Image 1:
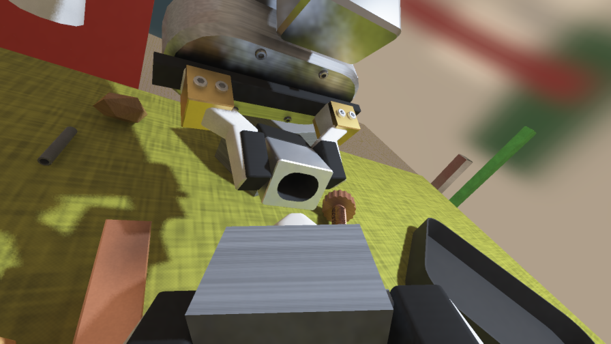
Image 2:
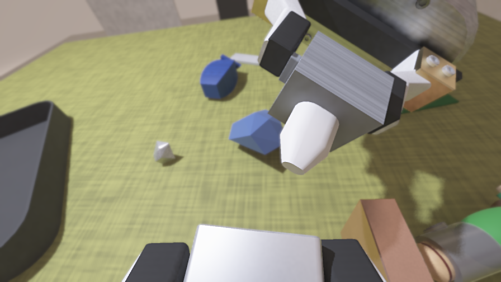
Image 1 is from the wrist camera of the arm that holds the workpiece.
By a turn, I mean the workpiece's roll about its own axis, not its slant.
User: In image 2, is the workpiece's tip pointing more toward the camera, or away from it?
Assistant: Toward

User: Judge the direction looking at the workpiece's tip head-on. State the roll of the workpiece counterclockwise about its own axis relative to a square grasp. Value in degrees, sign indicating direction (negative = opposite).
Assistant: 0
